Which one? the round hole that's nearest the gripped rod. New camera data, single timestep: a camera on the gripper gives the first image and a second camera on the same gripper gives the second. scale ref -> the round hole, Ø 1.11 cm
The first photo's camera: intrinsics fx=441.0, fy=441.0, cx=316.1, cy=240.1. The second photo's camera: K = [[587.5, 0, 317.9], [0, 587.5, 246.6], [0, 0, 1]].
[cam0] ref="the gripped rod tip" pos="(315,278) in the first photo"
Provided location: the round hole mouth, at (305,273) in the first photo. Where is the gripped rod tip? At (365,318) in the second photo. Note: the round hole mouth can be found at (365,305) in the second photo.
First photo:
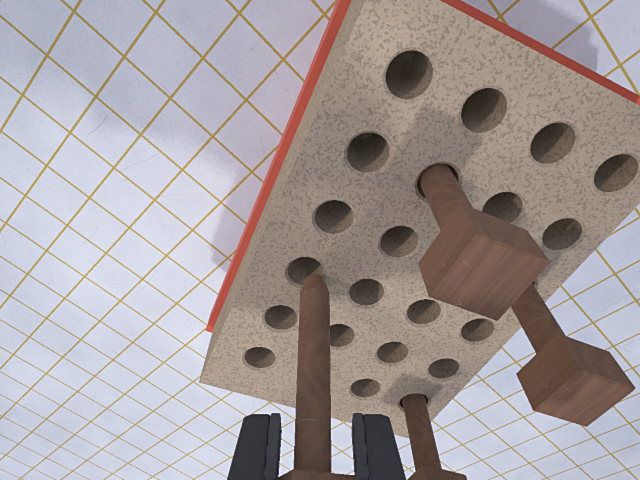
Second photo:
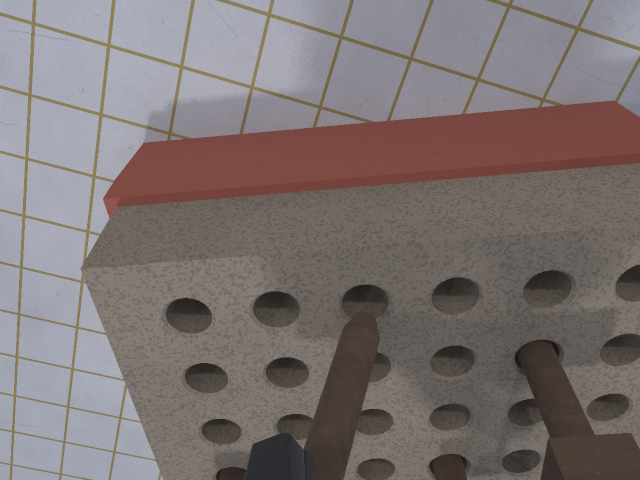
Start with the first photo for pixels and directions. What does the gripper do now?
Tilt the gripped rod's tail end 18 degrees toward the viewer, pivoting on its tip. Move the gripped rod 3 mm to the left and 1 mm toward the viewer. Then guide it straight in.
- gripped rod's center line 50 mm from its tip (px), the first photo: (312,455)
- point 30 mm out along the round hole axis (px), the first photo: (302,347)
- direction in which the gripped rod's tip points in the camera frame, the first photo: [0.01, -0.78, 0.62]
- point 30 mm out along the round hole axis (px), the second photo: (375,405)
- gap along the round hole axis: 1 mm
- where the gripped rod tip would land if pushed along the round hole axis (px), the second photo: (365,316)
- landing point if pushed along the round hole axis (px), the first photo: (315,276)
